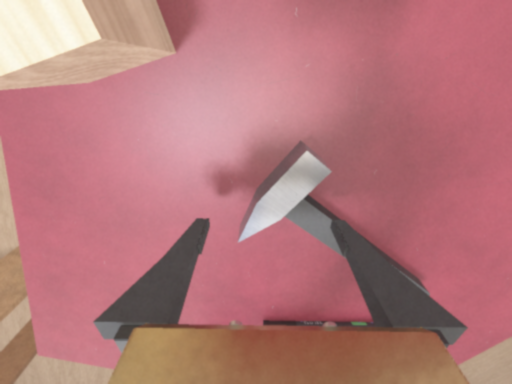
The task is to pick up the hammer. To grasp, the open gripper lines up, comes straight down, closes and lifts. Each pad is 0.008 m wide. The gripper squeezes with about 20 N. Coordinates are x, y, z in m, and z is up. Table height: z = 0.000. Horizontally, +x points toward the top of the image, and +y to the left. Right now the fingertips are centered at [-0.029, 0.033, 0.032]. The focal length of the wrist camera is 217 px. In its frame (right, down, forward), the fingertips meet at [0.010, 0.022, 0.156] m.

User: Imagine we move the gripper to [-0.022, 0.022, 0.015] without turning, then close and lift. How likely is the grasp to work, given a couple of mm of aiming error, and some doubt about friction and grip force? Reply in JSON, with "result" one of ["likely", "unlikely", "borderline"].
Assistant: {"result": "borderline"}

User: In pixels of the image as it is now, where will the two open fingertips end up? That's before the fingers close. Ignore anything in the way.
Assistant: [227, 200] and [340, 202]

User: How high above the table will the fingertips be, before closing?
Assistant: 0.015 m

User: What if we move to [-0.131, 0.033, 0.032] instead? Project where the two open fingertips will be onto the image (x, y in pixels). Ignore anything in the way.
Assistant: [221, 306] and [312, 308]

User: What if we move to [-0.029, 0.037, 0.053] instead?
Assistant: [196, 242] and [333, 244]

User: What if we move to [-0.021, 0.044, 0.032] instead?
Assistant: [192, 212] and [316, 213]

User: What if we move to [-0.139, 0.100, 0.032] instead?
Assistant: [152, 311] and [241, 313]

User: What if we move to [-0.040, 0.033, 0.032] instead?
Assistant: [210, 232] and [328, 234]

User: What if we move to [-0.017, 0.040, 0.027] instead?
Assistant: [199, 203] and [321, 204]

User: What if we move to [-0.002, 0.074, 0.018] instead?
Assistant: [151, 178] and [273, 180]
